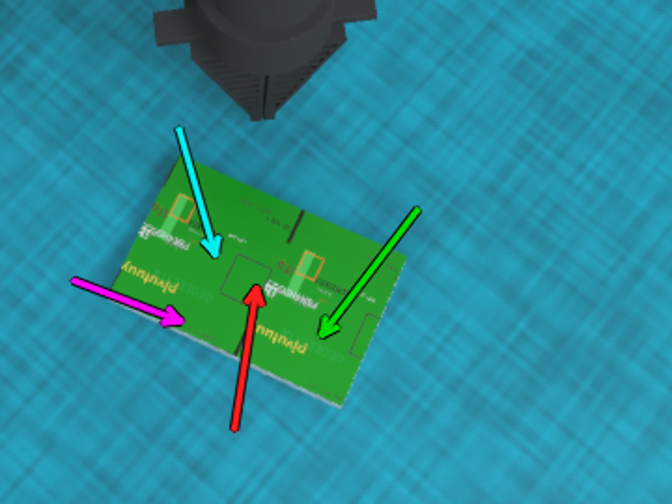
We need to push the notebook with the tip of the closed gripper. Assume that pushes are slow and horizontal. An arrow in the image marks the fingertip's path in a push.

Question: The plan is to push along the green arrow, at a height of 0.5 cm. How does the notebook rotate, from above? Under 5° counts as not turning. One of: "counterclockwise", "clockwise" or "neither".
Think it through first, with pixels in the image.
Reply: The push goes from (417, 210) to (322, 334).
In the image, it goes mostly down.
The center of mass is at (257, 278).
The push's line passes right of the center of mass.
Pushing down, right of the center of mass, turns it clockwise.
Answer: clockwise
